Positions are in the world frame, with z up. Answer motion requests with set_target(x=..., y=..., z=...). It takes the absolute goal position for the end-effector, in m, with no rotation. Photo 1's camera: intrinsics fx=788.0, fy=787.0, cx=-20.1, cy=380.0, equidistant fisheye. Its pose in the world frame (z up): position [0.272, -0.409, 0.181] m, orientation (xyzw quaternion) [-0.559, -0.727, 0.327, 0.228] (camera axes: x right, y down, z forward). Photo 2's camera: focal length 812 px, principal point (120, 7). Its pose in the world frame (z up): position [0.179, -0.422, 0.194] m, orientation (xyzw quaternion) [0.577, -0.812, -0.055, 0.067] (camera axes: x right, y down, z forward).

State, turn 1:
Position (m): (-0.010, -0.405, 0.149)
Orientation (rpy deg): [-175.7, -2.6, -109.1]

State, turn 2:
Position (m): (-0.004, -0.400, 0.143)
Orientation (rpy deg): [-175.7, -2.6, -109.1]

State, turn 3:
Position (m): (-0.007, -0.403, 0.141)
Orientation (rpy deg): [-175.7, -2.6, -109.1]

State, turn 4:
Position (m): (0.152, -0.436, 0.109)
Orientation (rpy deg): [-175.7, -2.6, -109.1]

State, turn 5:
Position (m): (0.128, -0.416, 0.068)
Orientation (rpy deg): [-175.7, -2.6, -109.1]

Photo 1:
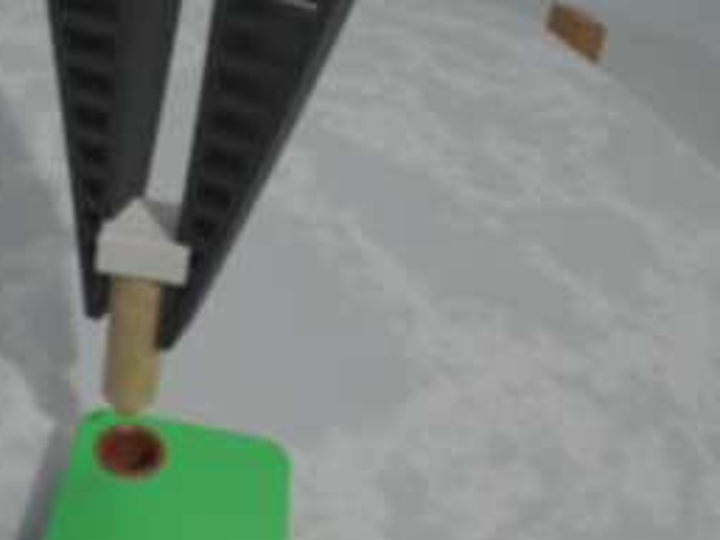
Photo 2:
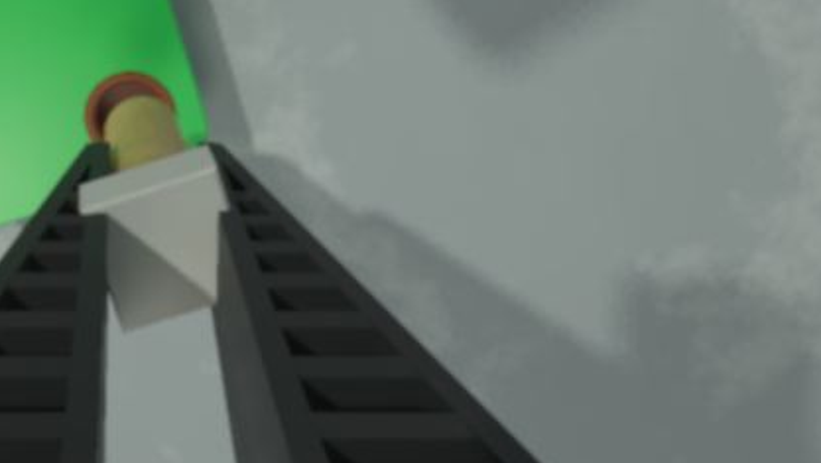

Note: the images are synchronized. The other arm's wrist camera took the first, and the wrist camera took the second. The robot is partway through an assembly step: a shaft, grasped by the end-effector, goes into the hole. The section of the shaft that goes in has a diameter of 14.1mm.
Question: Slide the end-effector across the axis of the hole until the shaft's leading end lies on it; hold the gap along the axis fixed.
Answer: set_target(x=0.124, y=-0.414, z=0.068)
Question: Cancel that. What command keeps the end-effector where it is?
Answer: set_target(x=0.128, y=-0.416, z=0.068)
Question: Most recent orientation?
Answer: [-175.7, -2.6, -109.1]
